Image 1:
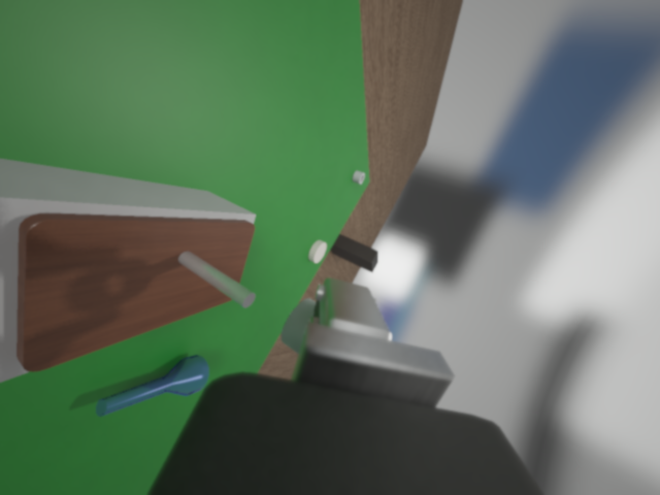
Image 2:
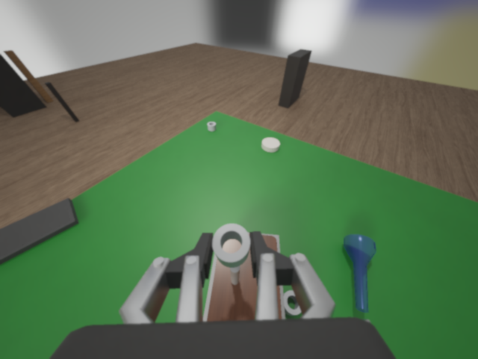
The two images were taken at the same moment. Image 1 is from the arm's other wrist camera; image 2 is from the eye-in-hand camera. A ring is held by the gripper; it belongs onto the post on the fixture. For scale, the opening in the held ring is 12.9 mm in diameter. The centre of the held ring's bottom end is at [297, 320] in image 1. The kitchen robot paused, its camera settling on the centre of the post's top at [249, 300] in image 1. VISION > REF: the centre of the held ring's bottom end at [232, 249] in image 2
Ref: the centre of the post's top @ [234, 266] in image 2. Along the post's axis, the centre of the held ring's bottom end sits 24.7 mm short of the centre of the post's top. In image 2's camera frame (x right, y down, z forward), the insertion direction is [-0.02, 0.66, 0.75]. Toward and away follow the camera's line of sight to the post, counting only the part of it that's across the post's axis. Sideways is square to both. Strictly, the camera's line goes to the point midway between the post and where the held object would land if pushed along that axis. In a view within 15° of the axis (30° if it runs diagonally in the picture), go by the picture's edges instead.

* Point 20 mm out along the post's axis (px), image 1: [282, 322]
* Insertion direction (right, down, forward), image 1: [-0.85, -0.41, 0.34]
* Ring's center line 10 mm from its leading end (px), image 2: [231, 244]
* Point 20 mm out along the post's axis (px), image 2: [234, 258]
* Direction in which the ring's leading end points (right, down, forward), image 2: [0.01, 0.62, 0.78]
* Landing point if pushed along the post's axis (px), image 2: [232, 260]
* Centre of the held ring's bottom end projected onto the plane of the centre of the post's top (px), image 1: [257, 294]

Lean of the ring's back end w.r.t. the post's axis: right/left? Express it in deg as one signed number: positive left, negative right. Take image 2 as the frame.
1

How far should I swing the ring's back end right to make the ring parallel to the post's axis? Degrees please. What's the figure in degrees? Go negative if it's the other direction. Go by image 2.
1

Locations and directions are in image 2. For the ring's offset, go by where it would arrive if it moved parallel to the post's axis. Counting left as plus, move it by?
-1.7 mm

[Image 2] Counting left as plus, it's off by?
1.7 mm

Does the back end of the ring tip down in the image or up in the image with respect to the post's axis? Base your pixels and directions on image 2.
Down

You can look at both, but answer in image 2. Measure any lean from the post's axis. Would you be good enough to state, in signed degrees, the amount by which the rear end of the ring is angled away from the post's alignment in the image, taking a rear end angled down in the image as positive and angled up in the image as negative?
+3°

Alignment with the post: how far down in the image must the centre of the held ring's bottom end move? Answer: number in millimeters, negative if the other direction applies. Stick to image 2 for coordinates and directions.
4.6
